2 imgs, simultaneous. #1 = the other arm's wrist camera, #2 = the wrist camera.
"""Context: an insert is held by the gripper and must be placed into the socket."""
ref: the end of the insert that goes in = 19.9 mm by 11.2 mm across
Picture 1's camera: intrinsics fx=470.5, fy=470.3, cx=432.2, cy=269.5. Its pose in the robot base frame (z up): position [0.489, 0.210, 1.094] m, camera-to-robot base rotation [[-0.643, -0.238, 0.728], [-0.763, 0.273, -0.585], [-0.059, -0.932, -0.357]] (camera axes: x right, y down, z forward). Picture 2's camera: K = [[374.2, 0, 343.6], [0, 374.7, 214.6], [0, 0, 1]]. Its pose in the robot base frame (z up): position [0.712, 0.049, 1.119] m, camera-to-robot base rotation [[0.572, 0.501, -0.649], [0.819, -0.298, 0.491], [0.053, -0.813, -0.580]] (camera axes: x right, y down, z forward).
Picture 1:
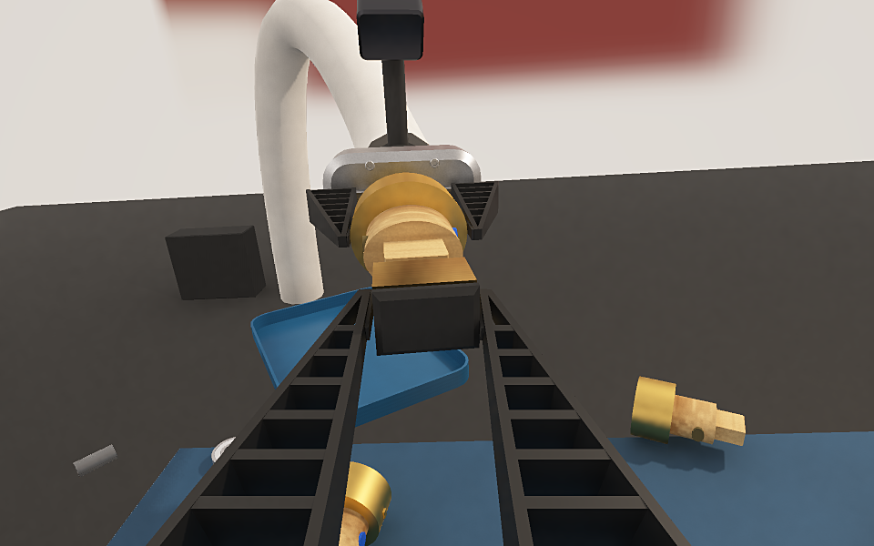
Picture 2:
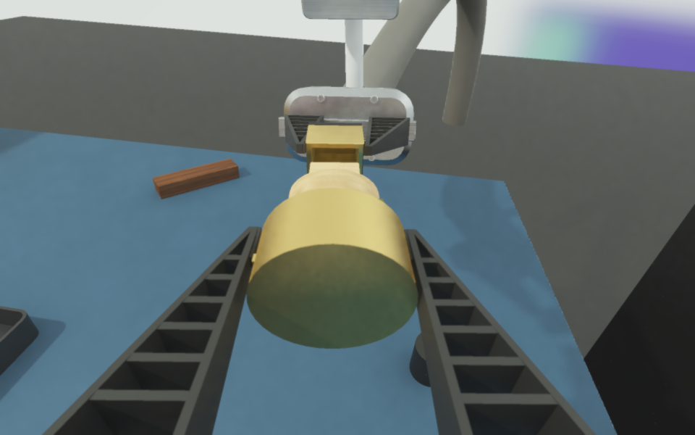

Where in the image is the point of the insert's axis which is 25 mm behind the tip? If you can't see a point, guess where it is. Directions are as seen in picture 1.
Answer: [412, 249]
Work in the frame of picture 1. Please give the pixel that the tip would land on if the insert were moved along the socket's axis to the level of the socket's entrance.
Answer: [420, 287]
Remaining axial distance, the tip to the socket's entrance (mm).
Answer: 11.8 mm
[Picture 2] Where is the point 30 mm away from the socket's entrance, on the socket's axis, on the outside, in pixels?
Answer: [334, 197]
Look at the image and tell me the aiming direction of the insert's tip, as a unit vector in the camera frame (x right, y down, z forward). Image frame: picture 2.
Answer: [-0.01, -0.60, 0.80]
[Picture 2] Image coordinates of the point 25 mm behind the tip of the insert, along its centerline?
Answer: [334, 207]
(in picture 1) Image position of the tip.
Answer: [417, 273]
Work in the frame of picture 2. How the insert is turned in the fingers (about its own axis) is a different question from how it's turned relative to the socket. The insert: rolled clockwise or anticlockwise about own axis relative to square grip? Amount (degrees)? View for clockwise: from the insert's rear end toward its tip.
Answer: 0 degrees
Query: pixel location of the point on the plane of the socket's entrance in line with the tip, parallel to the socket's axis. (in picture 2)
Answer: [334, 160]
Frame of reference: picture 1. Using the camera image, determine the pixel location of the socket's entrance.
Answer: [420, 287]
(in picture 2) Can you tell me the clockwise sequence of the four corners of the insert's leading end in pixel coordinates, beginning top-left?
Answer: [311, 162], [357, 162], [356, 184], [312, 184]
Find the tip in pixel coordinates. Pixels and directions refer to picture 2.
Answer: [334, 173]
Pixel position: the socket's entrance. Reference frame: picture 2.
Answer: [334, 160]
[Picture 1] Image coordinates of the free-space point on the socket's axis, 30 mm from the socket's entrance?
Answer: [413, 255]
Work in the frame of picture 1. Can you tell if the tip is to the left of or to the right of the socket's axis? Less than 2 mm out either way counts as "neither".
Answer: neither
